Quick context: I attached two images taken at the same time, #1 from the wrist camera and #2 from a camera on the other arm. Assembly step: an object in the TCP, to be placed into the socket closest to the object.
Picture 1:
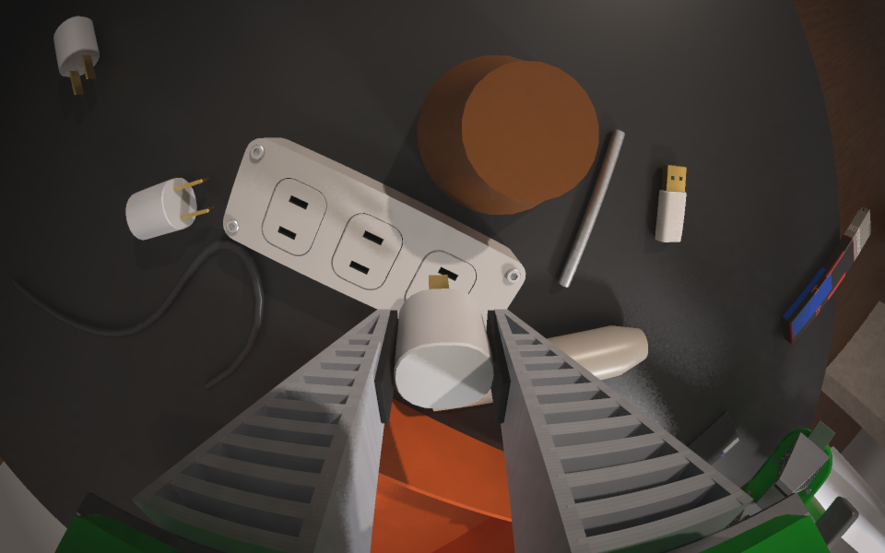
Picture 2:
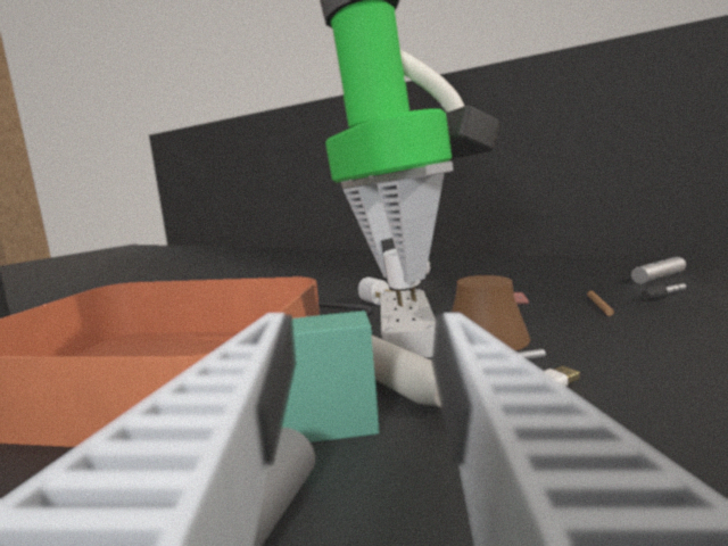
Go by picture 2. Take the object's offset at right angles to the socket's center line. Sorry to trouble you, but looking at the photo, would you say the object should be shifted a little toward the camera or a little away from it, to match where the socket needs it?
toward
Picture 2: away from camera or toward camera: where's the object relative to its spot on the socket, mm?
away from camera, 2.7 mm
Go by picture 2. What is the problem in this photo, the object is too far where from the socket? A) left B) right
B
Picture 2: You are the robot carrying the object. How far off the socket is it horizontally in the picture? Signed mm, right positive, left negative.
+2.2 mm
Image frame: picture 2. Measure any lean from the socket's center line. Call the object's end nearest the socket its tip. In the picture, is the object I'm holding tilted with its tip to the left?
No
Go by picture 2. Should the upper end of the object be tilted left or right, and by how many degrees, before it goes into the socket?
Right, 6 degrees
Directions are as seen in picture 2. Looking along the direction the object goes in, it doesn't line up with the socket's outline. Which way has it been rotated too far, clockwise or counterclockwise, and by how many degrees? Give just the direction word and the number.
counterclockwise 28
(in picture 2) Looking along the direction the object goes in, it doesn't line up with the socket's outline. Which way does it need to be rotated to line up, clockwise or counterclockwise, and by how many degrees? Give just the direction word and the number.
clockwise 28
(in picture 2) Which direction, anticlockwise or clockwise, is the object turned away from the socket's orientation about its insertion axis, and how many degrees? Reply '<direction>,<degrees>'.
anticlockwise,28
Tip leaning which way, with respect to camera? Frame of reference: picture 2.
Away from the camera.
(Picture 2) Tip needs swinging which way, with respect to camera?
Toward the camera.
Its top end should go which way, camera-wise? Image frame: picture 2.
Away from the camera.
